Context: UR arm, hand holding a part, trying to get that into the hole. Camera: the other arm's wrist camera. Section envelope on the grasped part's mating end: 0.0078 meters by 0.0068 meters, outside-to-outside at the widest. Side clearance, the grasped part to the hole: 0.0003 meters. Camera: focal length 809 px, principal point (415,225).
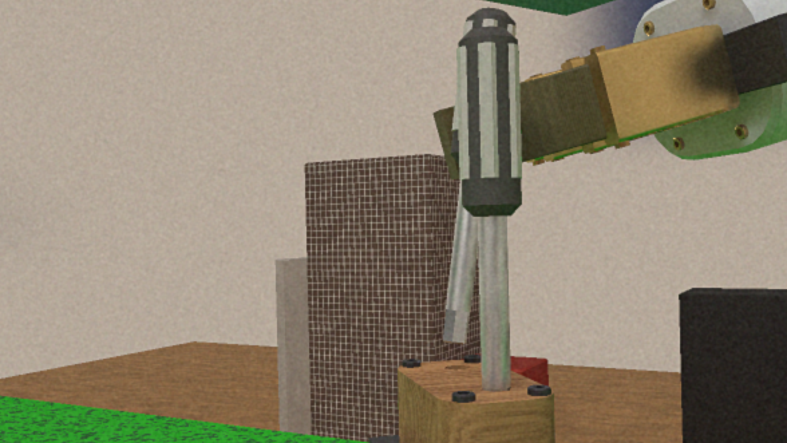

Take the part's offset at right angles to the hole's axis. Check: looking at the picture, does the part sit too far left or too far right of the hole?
Too far left

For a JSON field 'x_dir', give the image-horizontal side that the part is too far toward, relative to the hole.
left

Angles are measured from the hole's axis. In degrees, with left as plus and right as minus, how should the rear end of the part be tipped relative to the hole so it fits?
+8°

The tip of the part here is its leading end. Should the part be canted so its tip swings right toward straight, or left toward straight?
Right

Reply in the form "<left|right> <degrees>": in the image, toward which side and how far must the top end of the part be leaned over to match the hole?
left 8

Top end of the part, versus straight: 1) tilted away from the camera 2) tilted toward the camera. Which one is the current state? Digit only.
1
